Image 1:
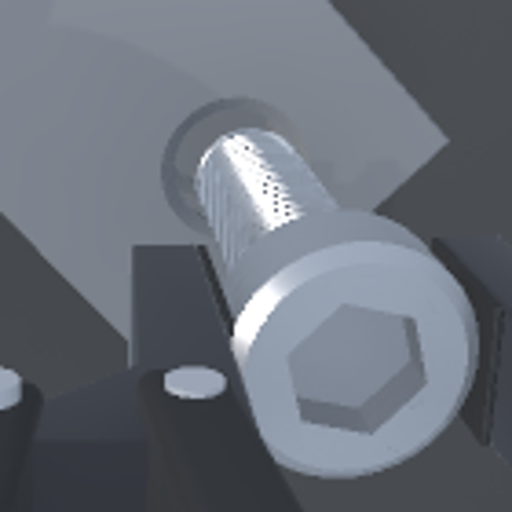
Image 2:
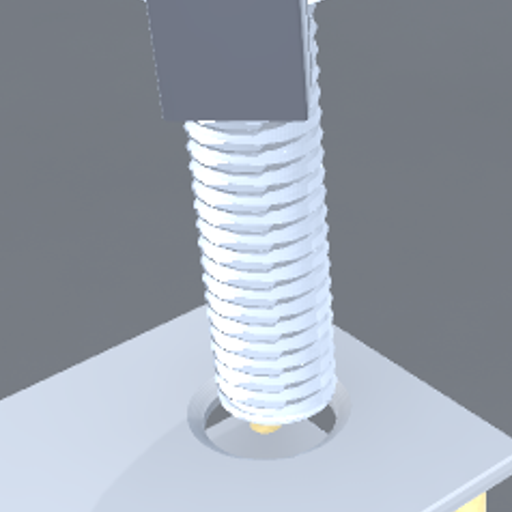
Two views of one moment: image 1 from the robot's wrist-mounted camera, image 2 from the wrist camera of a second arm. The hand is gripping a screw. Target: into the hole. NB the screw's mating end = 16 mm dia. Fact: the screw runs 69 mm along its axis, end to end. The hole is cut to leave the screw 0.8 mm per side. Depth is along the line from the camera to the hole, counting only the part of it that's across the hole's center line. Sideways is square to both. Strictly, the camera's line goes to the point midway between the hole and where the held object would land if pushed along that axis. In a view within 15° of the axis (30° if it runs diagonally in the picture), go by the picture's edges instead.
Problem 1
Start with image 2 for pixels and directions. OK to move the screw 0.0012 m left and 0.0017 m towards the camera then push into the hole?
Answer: Yes. It's already straight, so go ahead.
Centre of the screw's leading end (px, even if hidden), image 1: (249, 179)
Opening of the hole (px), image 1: (235, 170)
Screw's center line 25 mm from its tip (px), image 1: (279, 231)
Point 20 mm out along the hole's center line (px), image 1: (257, 209)
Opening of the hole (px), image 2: (269, 408)
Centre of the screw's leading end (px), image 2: (277, 391)
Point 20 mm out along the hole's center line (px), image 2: (257, 279)
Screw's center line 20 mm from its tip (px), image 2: (265, 262)
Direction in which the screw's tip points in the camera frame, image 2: [-0.01, 0.77, 0.64]
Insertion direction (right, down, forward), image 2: [-0.01, 0.77, 0.64]
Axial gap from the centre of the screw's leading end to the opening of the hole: 0.0014 m
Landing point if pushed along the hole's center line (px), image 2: (277, 399)
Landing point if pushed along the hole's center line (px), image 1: (248, 176)
